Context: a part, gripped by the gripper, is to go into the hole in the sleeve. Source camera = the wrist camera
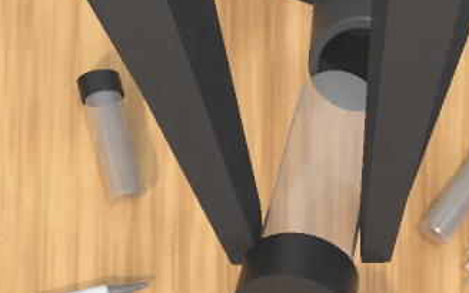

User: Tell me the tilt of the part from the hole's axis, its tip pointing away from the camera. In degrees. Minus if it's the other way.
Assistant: 0
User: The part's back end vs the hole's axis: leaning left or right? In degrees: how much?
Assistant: left, 6 degrees
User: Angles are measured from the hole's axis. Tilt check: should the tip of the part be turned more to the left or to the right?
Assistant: left
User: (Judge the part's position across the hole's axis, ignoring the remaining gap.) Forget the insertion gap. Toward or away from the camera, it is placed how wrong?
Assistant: Too far away from the camera
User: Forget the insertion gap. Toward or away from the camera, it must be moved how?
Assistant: Toward the camera
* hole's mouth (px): (361, 67)
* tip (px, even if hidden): (338, 104)
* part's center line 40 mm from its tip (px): (301, 274)
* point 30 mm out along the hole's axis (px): (357, 187)
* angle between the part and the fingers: 62 degrees
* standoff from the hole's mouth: 3.7 mm
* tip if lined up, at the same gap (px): (360, 80)
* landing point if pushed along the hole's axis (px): (339, 91)
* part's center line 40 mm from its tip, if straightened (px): (329, 275)
